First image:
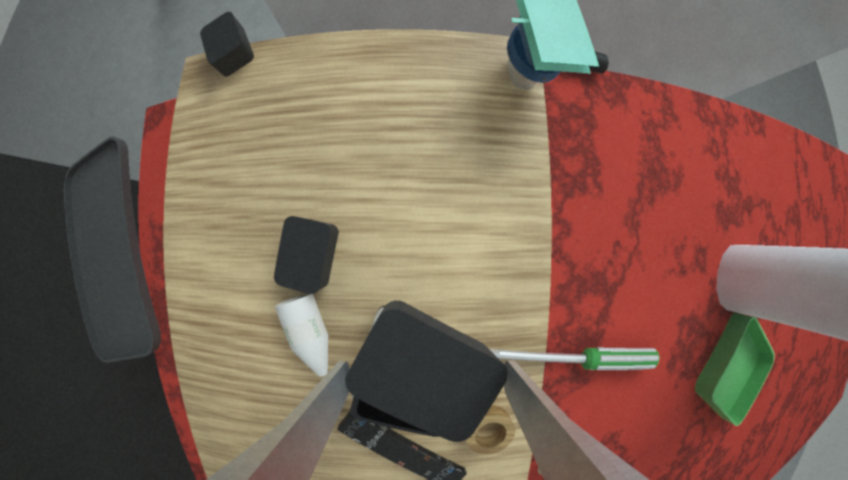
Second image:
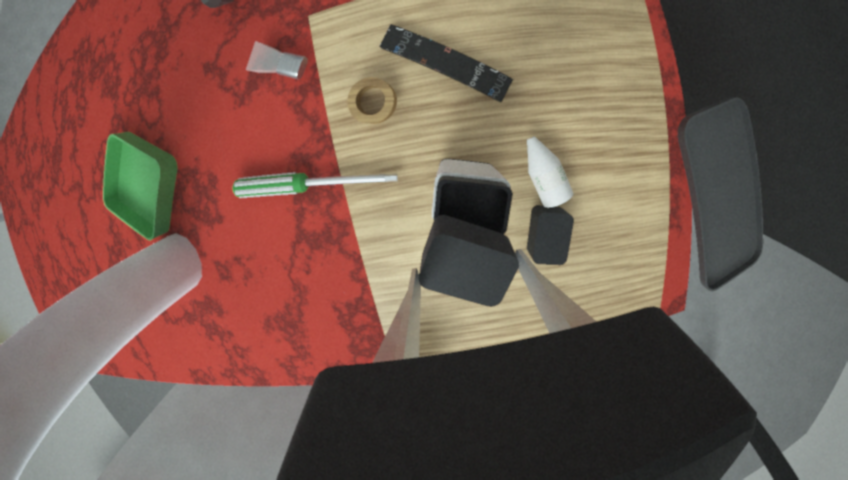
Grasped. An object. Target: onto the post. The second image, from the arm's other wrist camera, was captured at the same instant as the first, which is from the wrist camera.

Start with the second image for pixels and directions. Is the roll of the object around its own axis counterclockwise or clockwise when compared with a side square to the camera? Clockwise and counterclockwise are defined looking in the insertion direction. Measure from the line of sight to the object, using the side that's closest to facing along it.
Clockwise
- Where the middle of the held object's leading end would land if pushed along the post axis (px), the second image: (465, 246)

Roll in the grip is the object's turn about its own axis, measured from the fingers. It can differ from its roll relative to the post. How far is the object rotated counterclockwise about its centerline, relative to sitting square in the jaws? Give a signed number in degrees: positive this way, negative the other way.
-29
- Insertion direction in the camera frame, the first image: [-0.05, -0.01, 1.00]
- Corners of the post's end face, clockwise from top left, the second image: (437, 178), (513, 187), (506, 236), (432, 228)

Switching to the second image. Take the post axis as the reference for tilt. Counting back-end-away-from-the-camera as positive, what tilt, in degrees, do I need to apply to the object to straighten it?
-5 degrees

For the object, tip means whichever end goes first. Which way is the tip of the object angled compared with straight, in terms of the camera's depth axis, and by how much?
Toward the camera, 5°

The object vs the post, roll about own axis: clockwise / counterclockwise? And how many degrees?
13° clockwise
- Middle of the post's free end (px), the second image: (472, 208)
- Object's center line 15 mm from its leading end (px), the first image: (425, 370)
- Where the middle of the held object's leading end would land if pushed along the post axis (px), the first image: (423, 354)
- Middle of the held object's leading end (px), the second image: (465, 249)
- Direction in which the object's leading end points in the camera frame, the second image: [0.06, -0.42, 0.91]
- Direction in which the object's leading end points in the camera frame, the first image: [-0.05, 0.08, 1.00]
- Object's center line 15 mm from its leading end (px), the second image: (467, 263)

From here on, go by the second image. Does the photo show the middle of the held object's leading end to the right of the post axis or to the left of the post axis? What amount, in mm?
7.3 mm left
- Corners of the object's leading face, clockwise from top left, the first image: (390, 294), (494, 348), (454, 414), (352, 364)
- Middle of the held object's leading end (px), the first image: (423, 358)
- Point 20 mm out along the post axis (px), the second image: (475, 218)
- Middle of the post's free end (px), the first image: (404, 402)
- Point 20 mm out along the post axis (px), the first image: (404, 429)

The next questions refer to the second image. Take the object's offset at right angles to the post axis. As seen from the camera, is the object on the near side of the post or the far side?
far

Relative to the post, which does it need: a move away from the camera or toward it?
toward

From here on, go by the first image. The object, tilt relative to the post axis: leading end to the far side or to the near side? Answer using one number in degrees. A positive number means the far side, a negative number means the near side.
5
